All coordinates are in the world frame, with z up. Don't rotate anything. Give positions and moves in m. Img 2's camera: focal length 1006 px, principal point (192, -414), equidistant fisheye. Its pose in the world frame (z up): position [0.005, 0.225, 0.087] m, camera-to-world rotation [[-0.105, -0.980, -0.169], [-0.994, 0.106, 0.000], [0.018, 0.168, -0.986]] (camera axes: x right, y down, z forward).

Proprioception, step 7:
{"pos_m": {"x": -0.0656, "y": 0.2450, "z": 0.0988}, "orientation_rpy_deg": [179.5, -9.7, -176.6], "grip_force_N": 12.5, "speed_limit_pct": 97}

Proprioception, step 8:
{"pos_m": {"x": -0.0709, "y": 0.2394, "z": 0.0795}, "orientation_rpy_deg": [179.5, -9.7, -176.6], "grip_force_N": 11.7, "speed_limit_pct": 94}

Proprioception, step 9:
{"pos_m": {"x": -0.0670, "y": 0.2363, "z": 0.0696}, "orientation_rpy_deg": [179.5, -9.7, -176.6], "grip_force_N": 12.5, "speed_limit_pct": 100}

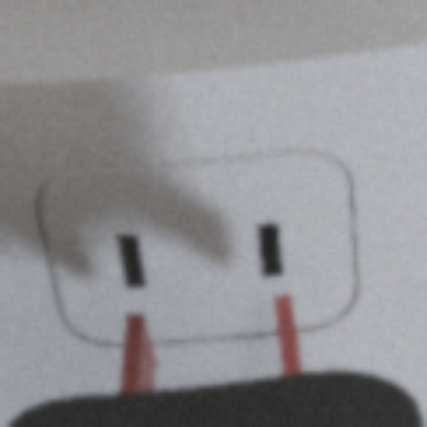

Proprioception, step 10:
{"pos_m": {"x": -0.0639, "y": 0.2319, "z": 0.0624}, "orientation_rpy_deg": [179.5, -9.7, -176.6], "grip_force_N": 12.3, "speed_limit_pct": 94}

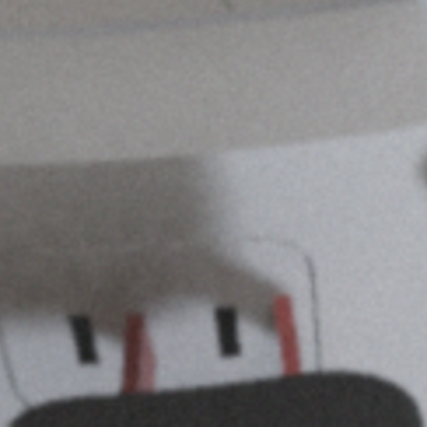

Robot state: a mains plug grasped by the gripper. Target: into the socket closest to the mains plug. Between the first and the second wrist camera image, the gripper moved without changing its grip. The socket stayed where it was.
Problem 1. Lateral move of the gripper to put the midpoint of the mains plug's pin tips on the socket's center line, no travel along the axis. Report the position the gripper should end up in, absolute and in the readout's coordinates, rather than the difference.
{"x": -0.0649, "y": 0.2371, "z": 0.0626}
